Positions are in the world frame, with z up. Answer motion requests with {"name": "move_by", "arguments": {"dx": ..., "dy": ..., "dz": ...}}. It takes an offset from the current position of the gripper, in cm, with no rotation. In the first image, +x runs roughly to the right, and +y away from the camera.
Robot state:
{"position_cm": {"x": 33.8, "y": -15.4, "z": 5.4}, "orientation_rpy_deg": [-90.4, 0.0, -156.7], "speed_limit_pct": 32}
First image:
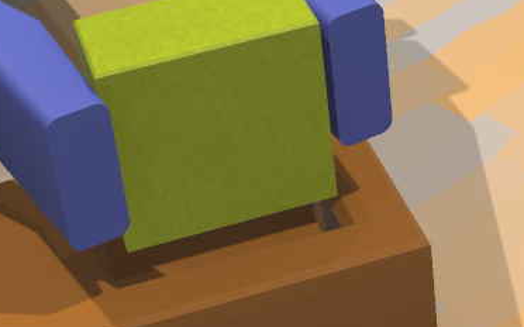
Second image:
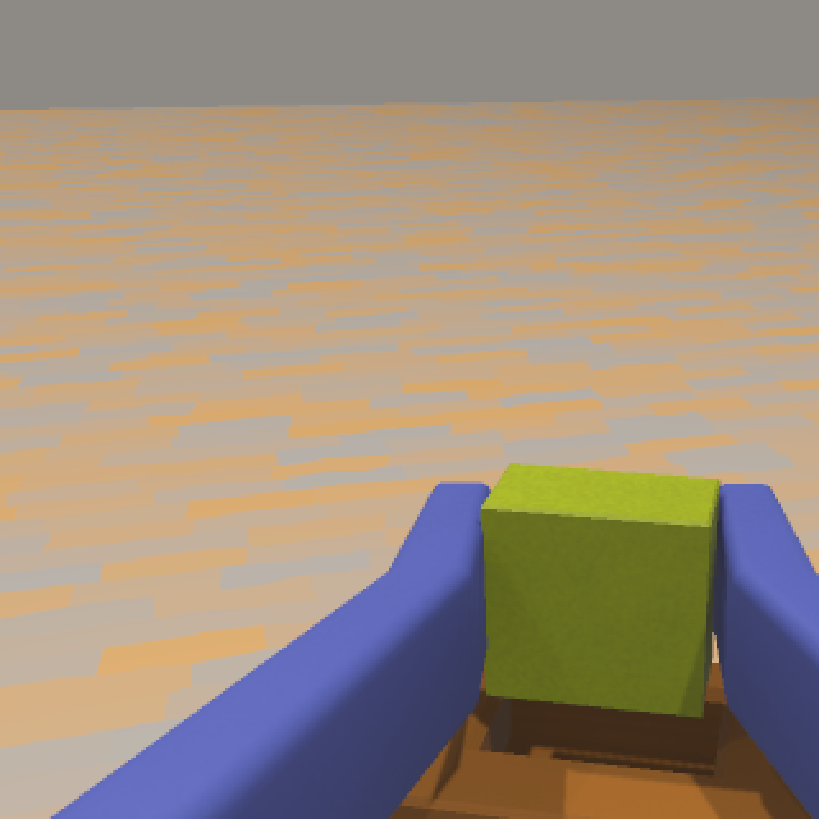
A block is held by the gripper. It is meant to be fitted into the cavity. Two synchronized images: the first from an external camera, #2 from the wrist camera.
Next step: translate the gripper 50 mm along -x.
{"name": "move_by", "arguments": {"dx": -5.0, "dy": 0.0, "dz": 0.0}}
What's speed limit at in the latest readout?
32%
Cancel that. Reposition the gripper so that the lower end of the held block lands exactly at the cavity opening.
{"name": "move_by", "arguments": {"dx": -0.1, "dy": 0.2, "dz": -0.4}}
